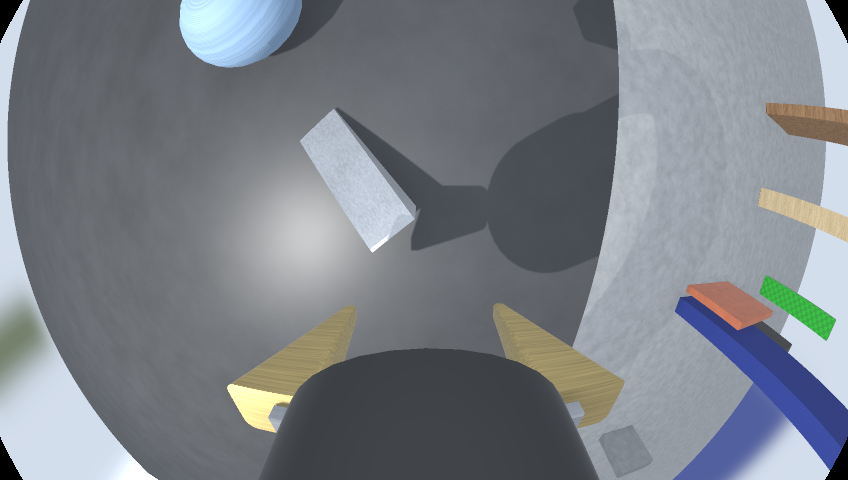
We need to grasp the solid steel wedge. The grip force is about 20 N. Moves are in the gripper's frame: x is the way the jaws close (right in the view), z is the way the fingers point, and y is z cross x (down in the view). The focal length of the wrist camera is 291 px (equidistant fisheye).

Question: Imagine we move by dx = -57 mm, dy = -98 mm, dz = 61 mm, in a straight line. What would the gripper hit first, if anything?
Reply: The table
